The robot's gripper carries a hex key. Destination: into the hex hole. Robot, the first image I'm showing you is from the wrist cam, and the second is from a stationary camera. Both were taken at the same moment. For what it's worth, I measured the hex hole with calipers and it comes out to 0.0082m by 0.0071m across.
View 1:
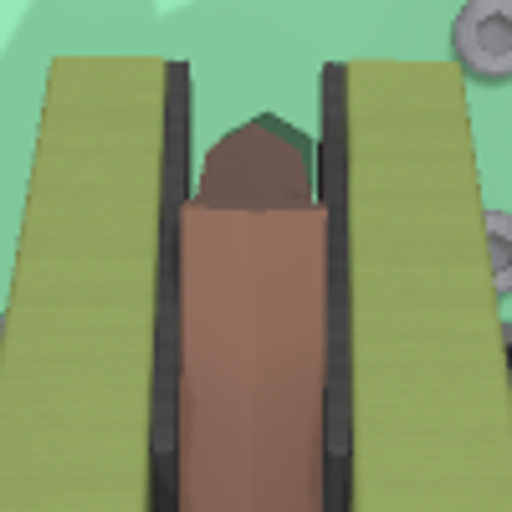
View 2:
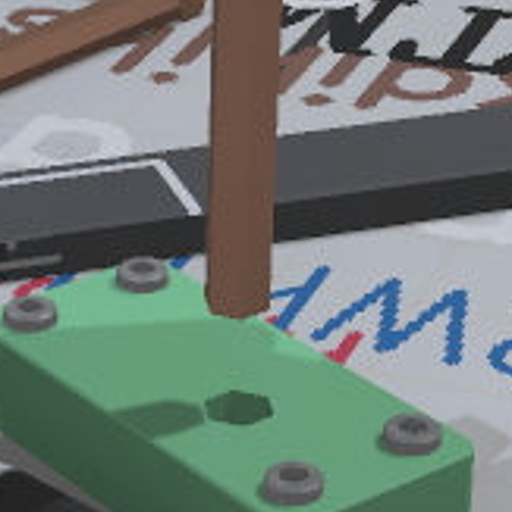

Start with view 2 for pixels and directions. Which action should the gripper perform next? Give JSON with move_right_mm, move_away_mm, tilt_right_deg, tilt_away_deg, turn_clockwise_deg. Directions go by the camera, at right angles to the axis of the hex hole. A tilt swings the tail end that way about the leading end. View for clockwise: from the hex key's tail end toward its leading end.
{"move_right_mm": 0.3, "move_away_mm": -1.0, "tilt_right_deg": -1, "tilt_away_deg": -1, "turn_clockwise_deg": 0}
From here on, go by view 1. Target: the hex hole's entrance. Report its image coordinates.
(266,165)
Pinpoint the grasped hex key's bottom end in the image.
(252,175)
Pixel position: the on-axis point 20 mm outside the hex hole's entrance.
(267,193)
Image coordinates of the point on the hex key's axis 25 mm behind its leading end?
(253,204)
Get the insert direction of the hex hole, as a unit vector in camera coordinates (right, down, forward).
[0.02, -0.09, 1.00]
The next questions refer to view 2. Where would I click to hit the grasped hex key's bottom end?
(236,306)
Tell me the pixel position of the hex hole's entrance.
(238,408)
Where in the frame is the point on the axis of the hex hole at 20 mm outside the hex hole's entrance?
(240,242)
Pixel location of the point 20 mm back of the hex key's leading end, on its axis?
(242,132)
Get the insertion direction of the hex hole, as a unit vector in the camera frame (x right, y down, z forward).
[0.02, 0.87, 0.50]
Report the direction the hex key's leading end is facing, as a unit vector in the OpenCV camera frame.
[0.00, 0.87, 0.49]
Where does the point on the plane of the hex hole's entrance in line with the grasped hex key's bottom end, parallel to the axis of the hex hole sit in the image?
(235,403)
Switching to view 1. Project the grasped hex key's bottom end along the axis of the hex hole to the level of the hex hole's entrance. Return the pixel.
(253,159)
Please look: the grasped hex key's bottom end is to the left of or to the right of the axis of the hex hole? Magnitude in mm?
1.0 mm left
